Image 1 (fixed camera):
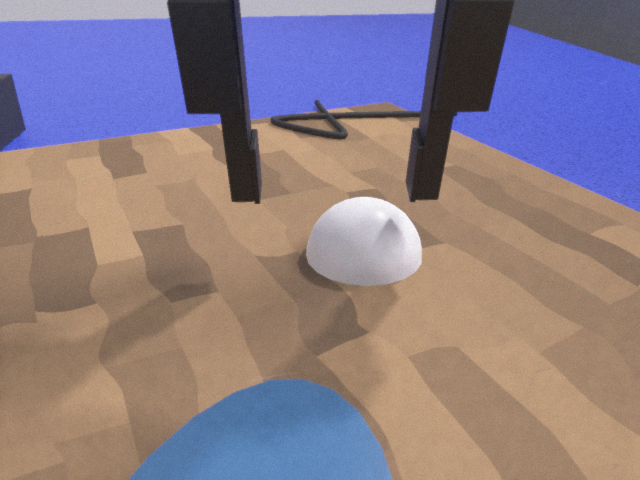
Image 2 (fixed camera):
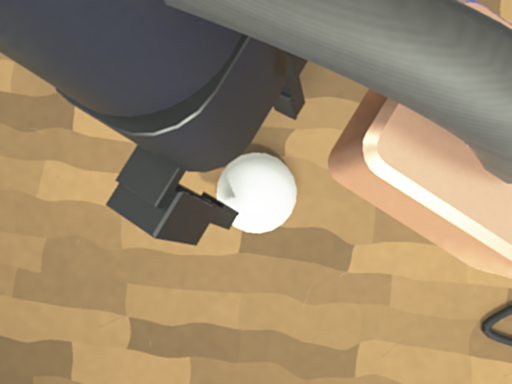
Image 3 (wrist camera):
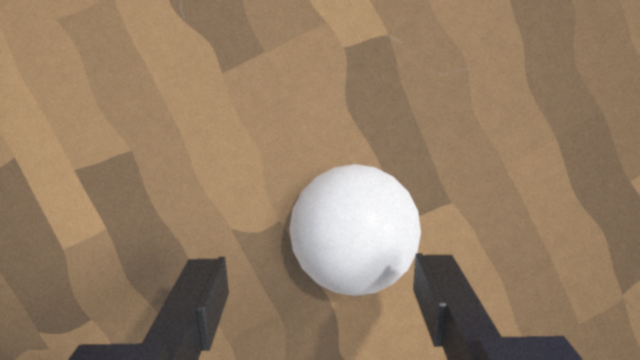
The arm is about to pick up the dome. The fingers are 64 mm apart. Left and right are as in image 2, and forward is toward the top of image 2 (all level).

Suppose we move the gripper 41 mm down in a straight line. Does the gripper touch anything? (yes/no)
yes
